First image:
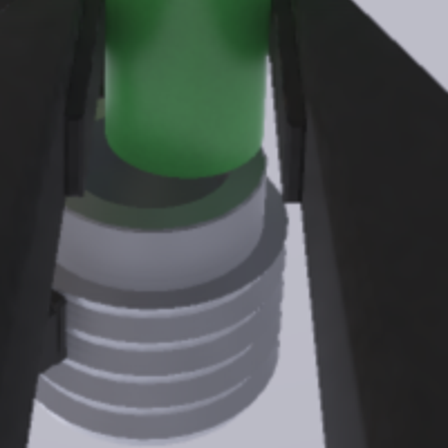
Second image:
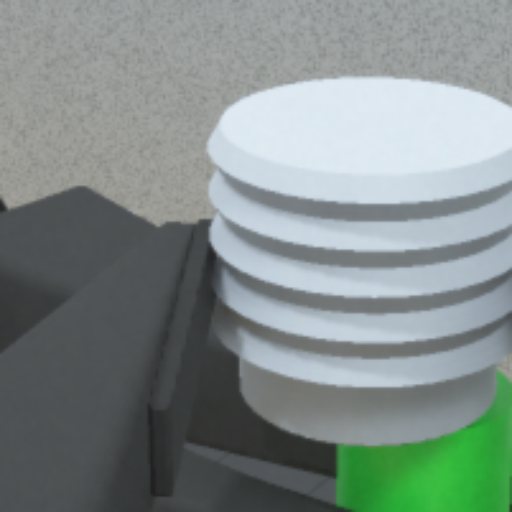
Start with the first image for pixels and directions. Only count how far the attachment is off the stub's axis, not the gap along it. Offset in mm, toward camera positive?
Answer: 4.6 mm
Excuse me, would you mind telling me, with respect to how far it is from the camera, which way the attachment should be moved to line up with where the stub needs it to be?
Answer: Farther from the camera
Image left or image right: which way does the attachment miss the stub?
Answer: Image left
